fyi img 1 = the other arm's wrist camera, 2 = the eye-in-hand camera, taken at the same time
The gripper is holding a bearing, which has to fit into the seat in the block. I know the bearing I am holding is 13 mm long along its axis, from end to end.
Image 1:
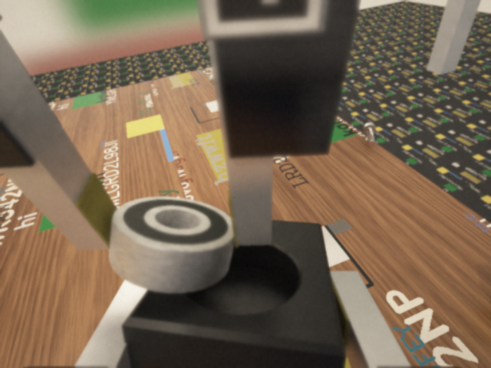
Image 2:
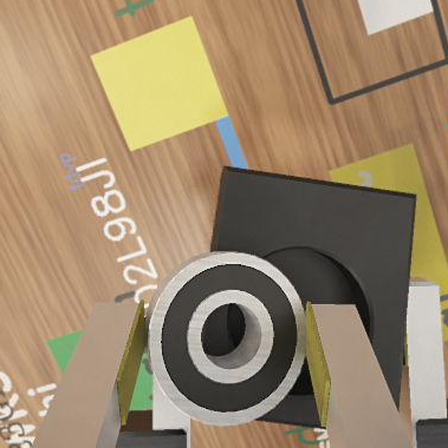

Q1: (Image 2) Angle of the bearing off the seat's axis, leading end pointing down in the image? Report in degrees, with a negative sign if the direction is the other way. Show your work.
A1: Leading end at [218, 326]
10 mm back along its center line: [228, 333]
If it were straight, that would be at [220, 336]
The difference has a component of 2.8 px up in the image
At about 4.59 px/mm, that's 2.8 / 4.59 = 0.6 mm
Its back end leans asin(0.6 / 10) = 3° that way, so its leading end points down in the image
Answer: +3
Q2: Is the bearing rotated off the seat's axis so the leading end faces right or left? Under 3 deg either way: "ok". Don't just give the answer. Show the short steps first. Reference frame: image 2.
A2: Leading end at [218, 326]
10 mm back along its center line: [228, 333]
If it were straight, that would be at [220, 336]
The difference has a component of 8.8 px right
At about 4.41 px/mm, that's 8.8 / 4.41 = 2.0 mm
Its back end leans asin(2.0 / 10) = 12° that way, so its leading end points left
Answer: left
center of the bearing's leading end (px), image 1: [172, 254]
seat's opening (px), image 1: [241, 268]
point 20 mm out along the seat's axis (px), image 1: [241, 211]
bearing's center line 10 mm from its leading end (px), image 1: [177, 226]
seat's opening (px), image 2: [301, 321]
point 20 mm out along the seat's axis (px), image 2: [321, 341]
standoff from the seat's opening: 4.8 mm
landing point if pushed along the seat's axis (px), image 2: [218, 322]
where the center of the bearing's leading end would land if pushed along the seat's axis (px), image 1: [173, 267]
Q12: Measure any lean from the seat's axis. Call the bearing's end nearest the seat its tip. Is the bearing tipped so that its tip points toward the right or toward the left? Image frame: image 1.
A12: Its tip points toward the left.
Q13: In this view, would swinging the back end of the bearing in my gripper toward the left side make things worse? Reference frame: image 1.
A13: No
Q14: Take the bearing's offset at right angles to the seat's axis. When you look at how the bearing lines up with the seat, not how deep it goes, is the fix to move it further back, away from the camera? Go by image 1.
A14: No
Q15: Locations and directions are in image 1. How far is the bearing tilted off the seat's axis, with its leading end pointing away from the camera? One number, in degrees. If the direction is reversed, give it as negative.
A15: -1
